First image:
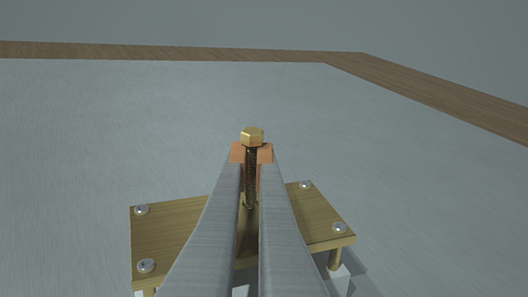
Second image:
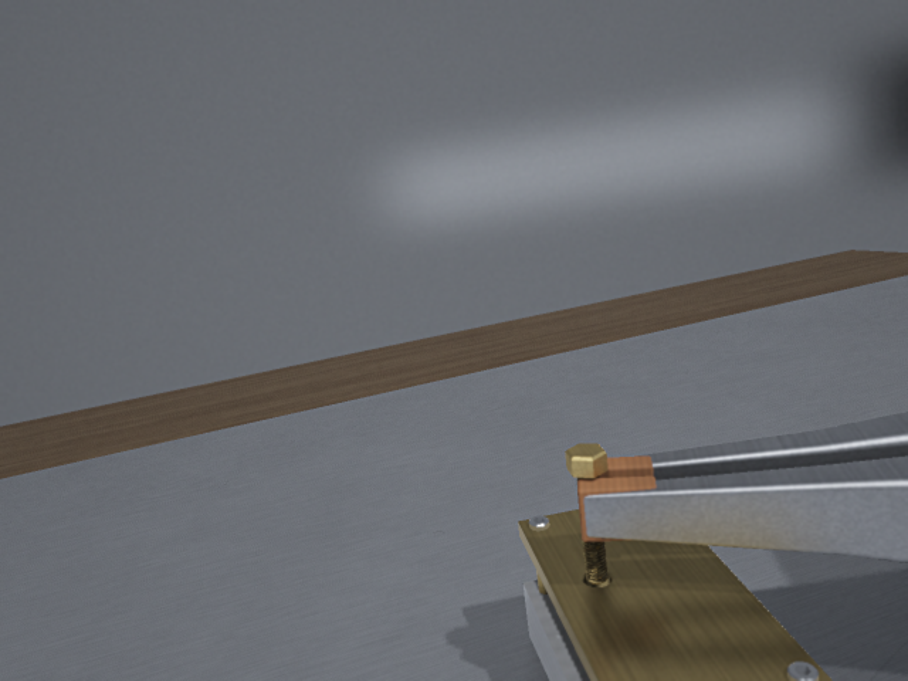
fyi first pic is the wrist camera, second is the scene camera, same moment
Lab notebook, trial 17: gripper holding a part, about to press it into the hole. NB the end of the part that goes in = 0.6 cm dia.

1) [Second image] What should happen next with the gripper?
It's lined up and straight, so guide it straight in.
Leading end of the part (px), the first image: (250, 202)
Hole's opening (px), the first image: (250, 203)
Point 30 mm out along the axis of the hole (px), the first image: (252, 147)
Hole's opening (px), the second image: (597, 578)
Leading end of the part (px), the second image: (596, 578)
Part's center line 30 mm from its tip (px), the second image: (588, 478)
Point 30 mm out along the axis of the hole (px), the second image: (588, 478)
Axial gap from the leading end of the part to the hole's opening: 0.2 mm
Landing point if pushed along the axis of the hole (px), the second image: (596, 578)
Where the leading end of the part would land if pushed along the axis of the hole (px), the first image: (250, 203)
